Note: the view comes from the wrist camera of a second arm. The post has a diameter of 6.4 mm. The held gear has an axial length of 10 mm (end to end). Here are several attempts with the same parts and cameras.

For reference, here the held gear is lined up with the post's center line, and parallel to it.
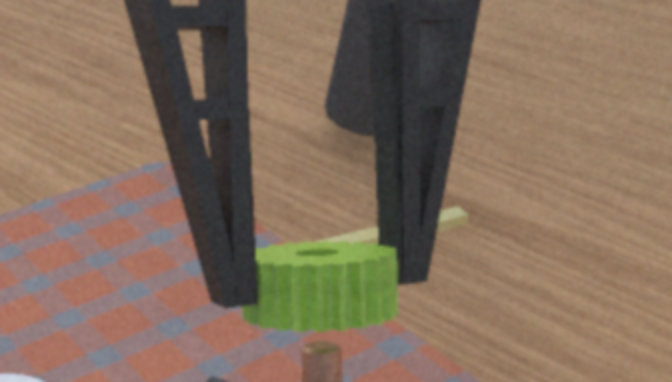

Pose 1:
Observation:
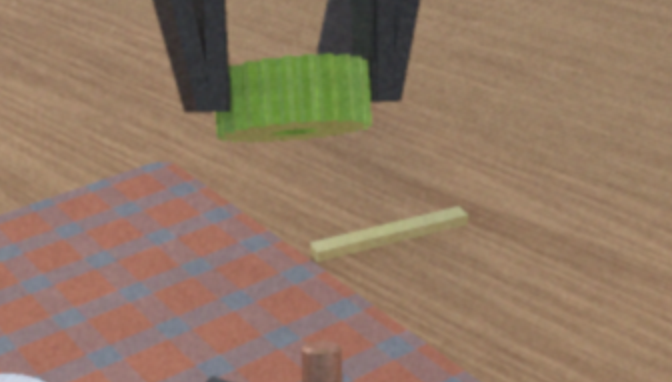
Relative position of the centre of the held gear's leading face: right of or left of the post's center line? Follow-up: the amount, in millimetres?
left, 2.8 mm

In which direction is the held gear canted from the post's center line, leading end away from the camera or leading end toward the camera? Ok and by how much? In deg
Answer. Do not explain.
toward, 9.3°
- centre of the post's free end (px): (321, 345)
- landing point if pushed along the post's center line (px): (303, 343)

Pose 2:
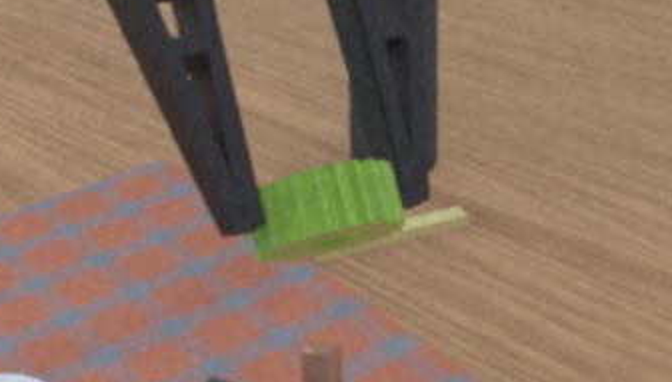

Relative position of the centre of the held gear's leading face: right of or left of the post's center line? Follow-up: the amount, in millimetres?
right, 2.3 mm

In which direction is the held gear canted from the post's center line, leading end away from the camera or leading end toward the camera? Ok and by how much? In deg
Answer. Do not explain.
toward, 17.3°
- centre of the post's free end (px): (321, 345)
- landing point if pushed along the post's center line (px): (335, 339)

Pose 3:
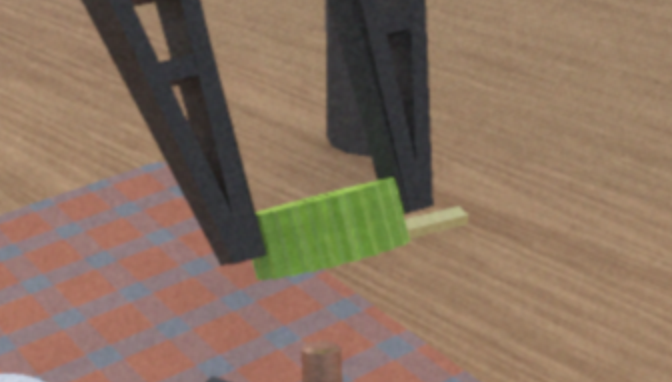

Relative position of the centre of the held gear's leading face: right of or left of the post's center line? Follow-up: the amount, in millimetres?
right, 2.4 mm

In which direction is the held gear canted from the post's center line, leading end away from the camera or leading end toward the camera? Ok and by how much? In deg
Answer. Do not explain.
toward, 4.3°
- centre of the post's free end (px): (321, 345)
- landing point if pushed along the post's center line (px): (336, 347)

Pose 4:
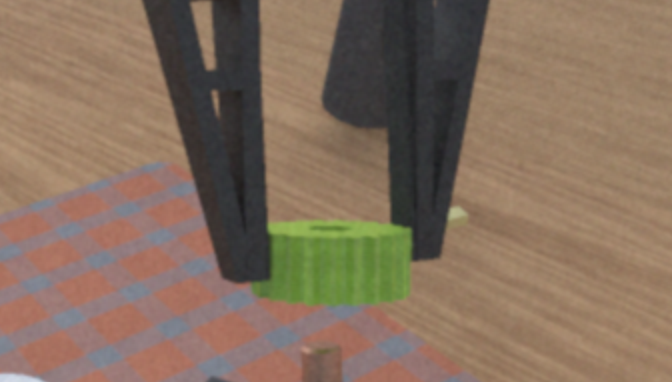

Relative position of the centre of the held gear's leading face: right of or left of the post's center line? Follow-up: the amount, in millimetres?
right, 1.7 mm

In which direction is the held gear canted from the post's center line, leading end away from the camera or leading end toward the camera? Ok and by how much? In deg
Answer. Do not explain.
toward, 1.4°
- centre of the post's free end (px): (321, 345)
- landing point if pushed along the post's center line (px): (332, 349)

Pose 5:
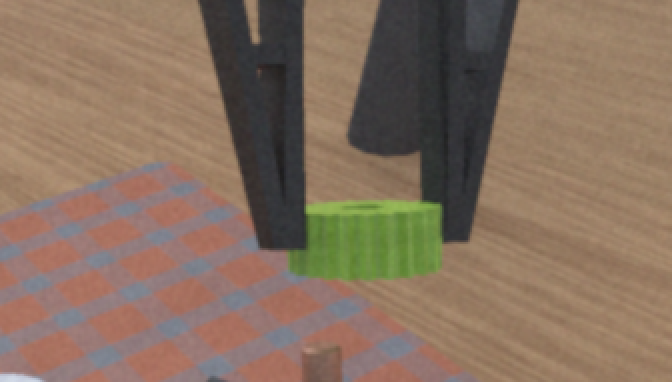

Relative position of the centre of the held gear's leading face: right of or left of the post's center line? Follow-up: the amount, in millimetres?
right, 7.3 mm

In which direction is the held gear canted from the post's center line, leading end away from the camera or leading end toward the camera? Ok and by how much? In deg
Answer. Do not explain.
toward, 1.3°
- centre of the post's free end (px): (321, 345)
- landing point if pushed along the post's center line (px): (366, 337)

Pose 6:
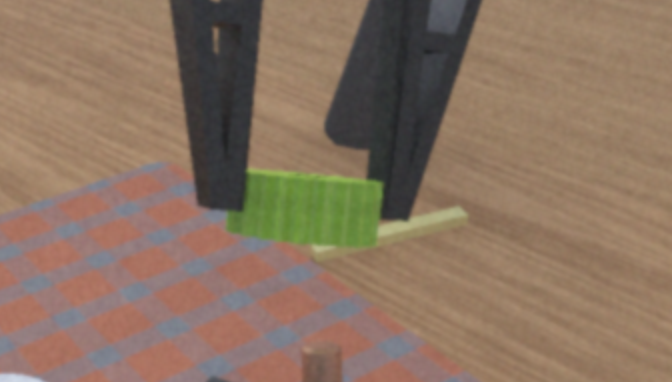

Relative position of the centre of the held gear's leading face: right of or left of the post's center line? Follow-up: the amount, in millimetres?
left, 2.5 mm

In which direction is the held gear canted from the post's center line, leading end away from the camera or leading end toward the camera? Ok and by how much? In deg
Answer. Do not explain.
toward, 2.8°
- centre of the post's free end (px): (321, 345)
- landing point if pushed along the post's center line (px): (304, 338)

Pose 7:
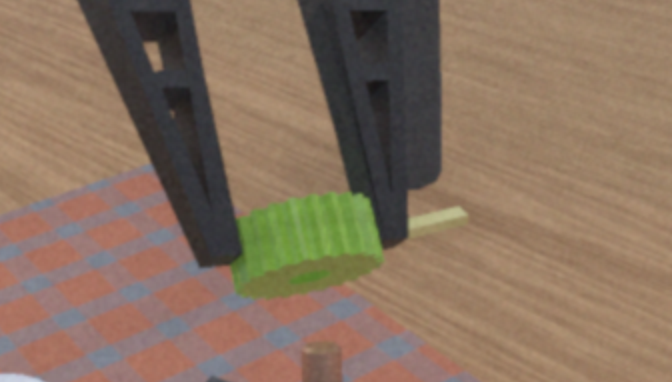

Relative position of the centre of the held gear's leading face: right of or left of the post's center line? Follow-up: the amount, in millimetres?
left, 1.3 mm

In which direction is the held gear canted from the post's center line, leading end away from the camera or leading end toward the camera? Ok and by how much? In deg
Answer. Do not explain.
toward, 23.3°
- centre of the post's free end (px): (321, 345)
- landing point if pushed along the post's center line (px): (312, 340)
